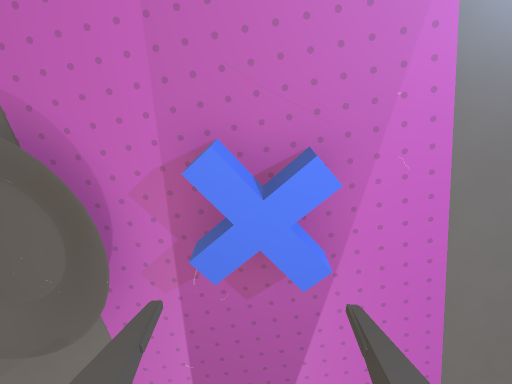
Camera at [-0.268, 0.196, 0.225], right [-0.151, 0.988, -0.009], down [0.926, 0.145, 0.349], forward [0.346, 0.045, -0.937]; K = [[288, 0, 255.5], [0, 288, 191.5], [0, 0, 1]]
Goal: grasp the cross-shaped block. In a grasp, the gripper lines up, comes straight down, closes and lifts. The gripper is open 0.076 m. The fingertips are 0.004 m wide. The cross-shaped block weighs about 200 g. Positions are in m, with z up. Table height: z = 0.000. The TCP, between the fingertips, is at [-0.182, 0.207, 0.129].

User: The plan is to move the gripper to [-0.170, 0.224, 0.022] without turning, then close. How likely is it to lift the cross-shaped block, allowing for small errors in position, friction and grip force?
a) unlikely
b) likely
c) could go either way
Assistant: c
